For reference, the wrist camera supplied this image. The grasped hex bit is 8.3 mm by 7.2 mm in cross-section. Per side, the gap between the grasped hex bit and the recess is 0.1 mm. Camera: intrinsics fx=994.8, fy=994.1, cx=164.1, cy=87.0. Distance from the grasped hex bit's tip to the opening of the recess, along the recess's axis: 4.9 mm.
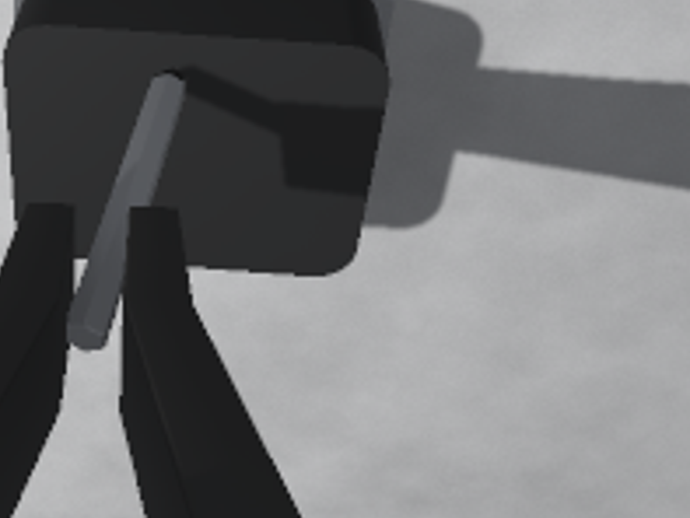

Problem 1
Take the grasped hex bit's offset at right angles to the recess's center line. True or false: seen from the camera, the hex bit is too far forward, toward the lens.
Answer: True

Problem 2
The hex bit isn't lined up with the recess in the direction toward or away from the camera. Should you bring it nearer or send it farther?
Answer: Farther

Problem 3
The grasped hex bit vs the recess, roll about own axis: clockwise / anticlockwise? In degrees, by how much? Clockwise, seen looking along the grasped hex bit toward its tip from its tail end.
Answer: Can't tell exactly from this view: probably between 4.0° clockwise and 24.0° anticlockwise. A closer look or another angle would help.

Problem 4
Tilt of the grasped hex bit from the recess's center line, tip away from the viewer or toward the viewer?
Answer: toward

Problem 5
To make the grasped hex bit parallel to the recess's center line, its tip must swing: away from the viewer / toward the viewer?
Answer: away

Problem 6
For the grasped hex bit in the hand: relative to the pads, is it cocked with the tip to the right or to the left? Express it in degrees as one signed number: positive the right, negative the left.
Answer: 11.7
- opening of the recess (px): [172, 83]
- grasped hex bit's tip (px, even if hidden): [169, 86]
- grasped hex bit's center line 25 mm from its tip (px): [142, 164]
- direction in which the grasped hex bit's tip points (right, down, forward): [0.22, -0.64, 0.74]
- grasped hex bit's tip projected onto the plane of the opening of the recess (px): [170, 73]
